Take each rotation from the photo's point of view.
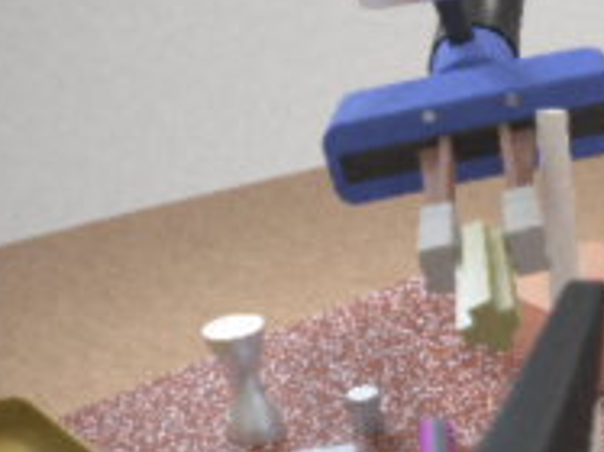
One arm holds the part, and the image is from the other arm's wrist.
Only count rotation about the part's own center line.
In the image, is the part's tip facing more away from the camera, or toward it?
toward

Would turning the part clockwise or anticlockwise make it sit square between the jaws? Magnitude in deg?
clockwise, 12°

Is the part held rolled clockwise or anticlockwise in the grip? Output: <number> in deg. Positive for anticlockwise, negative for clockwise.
12
